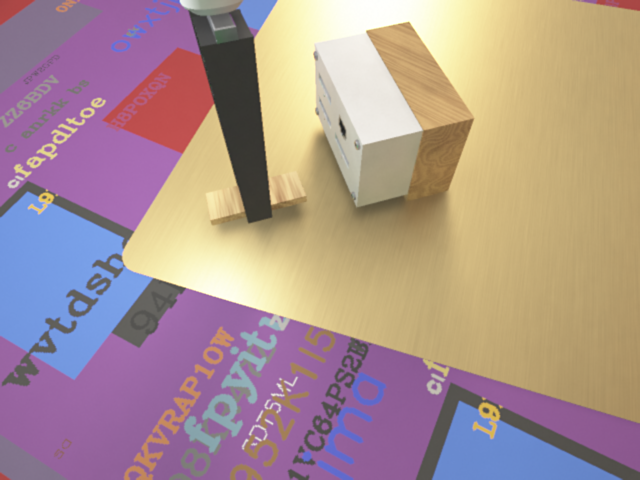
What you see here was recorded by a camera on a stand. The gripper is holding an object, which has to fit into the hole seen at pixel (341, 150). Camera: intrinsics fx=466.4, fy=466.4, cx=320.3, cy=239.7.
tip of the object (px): (301, 185)
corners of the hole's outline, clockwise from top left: (335, 132), (348, 162), (348, 168), (335, 138)
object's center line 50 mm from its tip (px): (226, 204)
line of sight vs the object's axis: 84°
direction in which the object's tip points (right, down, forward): [0.96, -0.26, 0.12]
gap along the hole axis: 29.4 mm
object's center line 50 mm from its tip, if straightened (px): (226, 204)
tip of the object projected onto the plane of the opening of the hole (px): (344, 175)

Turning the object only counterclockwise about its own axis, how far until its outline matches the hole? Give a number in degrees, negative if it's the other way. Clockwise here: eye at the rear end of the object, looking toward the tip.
-12

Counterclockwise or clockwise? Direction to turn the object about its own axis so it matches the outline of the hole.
clockwise

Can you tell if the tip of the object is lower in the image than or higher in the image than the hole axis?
lower

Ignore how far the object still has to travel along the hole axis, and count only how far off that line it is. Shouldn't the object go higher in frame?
Yes

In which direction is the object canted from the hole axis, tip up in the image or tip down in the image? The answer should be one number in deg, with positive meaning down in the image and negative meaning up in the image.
0

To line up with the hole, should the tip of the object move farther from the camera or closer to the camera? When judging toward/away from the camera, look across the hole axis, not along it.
closer
